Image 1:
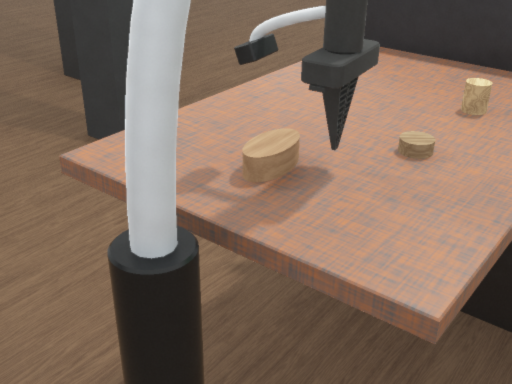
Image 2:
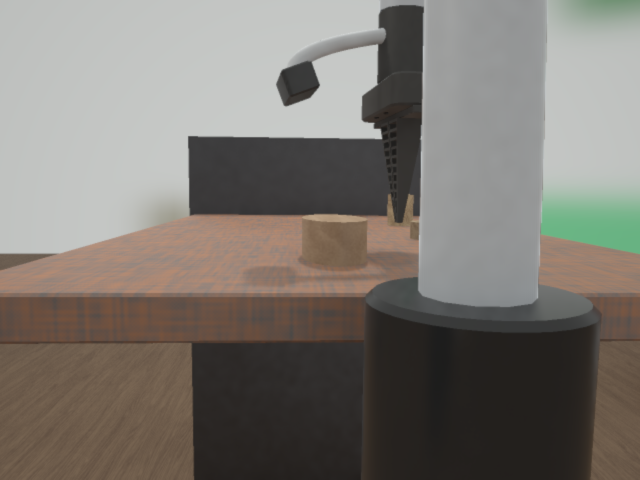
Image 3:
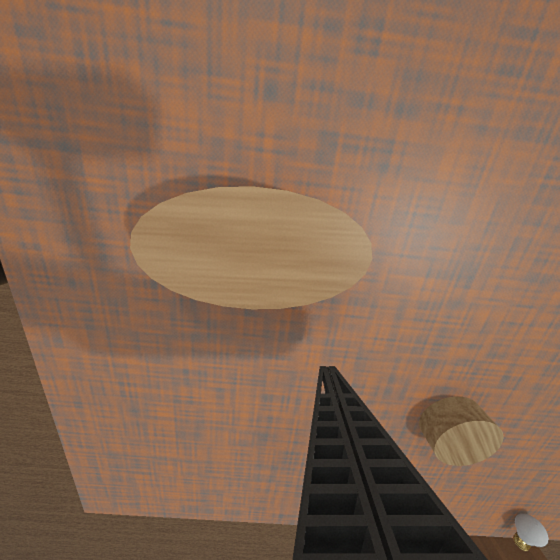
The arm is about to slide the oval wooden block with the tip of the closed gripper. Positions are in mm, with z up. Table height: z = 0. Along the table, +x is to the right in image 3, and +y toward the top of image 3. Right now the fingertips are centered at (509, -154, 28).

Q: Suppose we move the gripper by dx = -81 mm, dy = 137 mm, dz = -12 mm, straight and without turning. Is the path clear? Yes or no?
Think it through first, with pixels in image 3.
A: Path of the gripper's tip: (327, 369) to (155, 93)
Height above the table: 28 mm to 16 mm
After 48 mm, a finger hits the oval wooden block at (275, 308).
Answer: No

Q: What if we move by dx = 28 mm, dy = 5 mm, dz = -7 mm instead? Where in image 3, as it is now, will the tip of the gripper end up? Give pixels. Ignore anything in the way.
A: (371, 355)

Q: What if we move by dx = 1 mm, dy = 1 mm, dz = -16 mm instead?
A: (324, 350)

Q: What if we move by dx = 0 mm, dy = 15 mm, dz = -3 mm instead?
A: (327, 344)

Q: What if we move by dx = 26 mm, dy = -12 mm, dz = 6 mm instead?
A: (372, 392)

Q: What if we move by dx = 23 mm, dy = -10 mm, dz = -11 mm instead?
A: (358, 369)

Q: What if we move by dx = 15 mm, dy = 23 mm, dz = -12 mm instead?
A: (350, 325)
